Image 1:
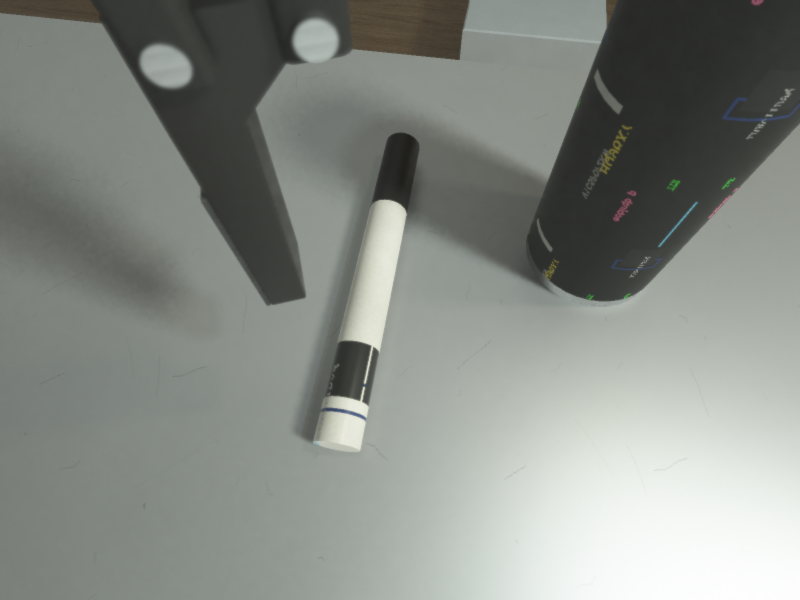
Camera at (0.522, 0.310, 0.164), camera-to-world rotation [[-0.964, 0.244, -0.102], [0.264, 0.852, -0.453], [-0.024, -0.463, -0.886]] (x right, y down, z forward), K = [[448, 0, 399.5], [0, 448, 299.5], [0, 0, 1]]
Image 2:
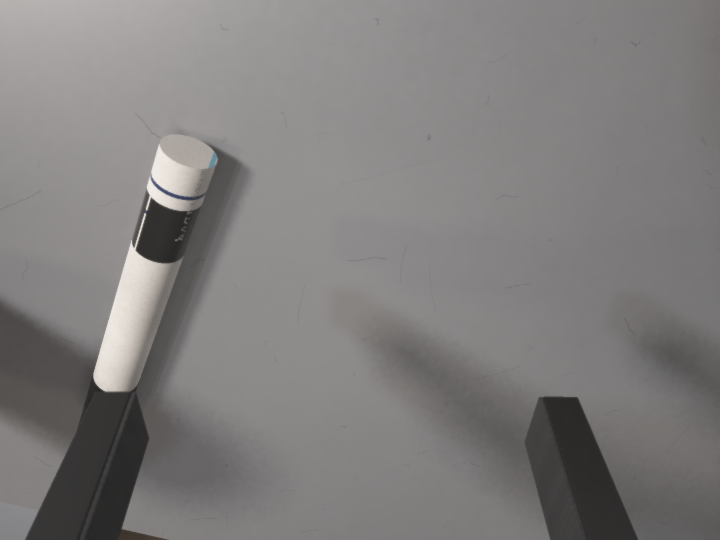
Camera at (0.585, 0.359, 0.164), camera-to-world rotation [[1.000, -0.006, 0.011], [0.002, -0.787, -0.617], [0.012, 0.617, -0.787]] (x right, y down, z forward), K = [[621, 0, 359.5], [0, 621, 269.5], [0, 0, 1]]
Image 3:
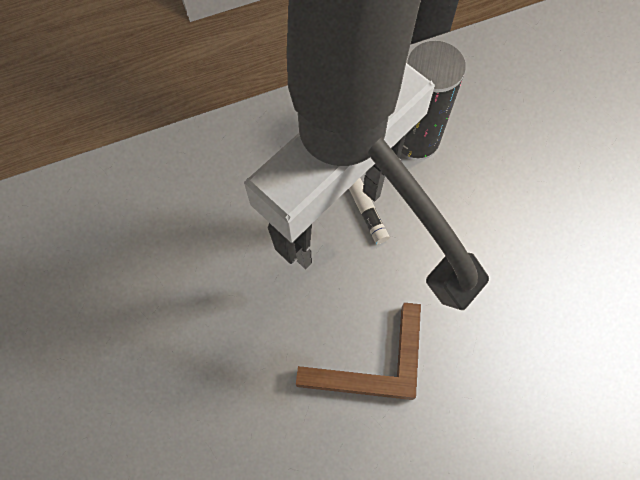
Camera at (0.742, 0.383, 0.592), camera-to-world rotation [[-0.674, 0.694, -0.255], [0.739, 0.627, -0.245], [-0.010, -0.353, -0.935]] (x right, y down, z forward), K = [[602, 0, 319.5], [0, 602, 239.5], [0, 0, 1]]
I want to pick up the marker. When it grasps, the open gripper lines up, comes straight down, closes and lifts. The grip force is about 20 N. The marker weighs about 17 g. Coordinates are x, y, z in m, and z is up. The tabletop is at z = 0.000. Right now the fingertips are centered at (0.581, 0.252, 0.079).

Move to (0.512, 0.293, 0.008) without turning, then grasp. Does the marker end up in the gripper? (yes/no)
no
